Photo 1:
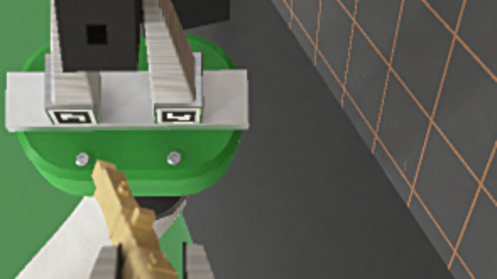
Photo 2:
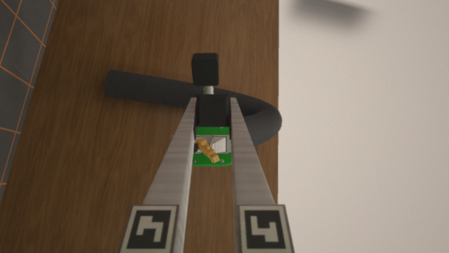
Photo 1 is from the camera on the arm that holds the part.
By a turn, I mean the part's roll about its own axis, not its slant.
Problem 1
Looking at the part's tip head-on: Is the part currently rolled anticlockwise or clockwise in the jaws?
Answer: anticlockwise
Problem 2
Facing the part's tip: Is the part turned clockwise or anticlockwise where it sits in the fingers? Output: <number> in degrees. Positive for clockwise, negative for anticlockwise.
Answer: -23.4
